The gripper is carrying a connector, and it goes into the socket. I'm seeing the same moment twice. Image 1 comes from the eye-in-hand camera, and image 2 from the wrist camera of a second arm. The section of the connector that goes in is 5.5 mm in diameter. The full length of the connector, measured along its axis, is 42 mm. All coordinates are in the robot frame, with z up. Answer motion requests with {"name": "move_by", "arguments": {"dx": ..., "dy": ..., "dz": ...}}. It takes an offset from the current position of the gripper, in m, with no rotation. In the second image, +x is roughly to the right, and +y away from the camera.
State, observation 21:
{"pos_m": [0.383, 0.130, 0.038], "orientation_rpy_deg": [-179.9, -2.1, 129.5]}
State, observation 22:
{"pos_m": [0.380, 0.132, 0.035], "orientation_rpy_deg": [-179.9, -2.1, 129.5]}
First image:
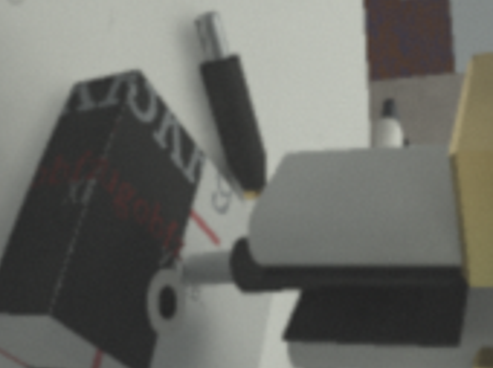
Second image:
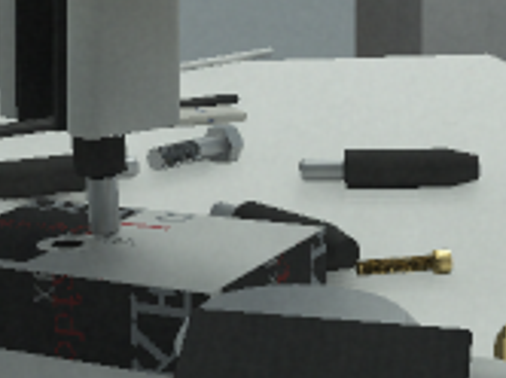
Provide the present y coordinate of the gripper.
0.132
